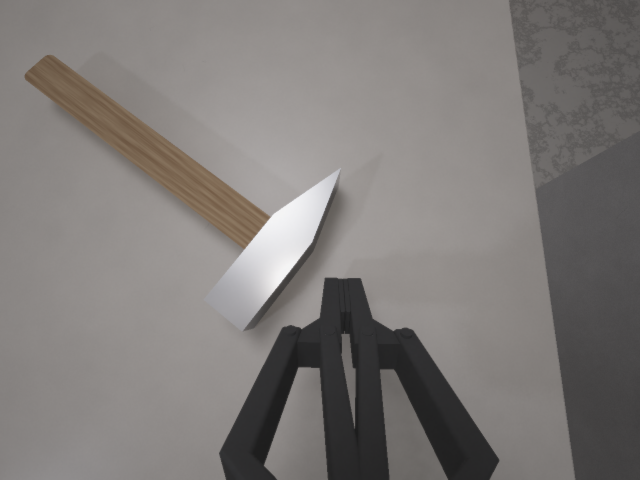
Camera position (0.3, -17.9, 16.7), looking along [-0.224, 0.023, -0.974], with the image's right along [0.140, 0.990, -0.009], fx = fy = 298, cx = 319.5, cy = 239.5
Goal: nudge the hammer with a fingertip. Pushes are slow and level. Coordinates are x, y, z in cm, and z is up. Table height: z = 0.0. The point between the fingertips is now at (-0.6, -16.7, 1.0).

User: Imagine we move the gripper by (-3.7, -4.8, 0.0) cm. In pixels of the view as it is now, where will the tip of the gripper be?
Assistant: (245, 233)

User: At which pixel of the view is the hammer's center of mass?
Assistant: (261, 243)

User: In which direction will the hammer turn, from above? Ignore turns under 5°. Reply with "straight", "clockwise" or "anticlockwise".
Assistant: straight
